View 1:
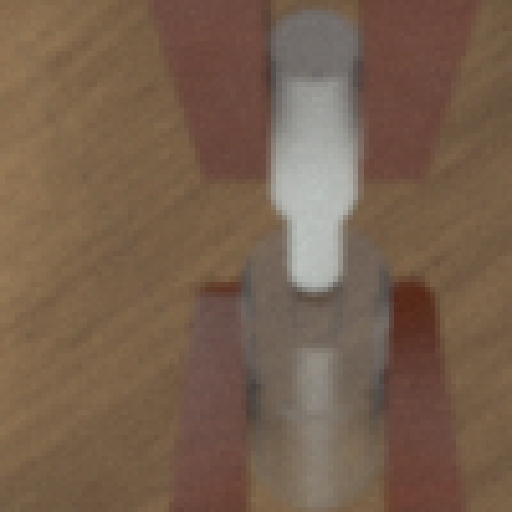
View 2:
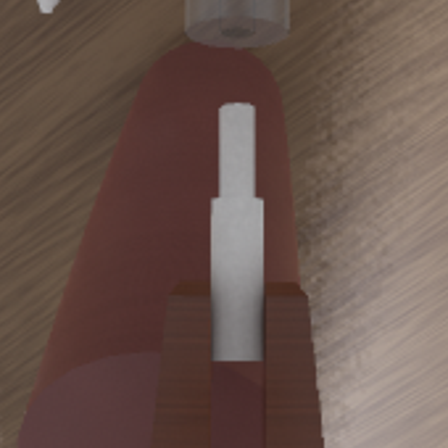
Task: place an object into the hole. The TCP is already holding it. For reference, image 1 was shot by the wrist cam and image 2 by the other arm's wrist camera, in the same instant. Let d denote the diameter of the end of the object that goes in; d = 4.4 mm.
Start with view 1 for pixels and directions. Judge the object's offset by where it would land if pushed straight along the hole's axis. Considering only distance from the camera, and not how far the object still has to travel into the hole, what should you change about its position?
Move it farther from the camera

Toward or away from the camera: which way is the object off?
Toward the camera
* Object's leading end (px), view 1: [315, 269]
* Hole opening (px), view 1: [315, 283]
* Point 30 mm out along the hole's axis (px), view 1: [315, 98]
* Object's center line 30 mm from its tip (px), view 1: [314, 64]
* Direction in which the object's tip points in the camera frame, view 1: [0.00, 0.38, 0.93]
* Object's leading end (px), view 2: [237, 107]
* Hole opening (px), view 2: [237, 33]
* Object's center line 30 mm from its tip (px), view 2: [237, 341]
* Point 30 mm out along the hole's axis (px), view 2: [236, 252]
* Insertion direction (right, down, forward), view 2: [0.00, -0.98, 0.21]
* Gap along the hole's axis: 11.7 mm
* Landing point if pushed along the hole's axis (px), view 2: [237, 21]
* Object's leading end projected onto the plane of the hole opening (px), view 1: [315, 333]

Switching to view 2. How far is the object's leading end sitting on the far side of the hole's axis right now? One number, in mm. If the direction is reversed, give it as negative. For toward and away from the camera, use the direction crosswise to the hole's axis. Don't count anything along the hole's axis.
-5.3

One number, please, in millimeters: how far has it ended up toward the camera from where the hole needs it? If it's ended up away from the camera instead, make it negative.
+5.3 mm
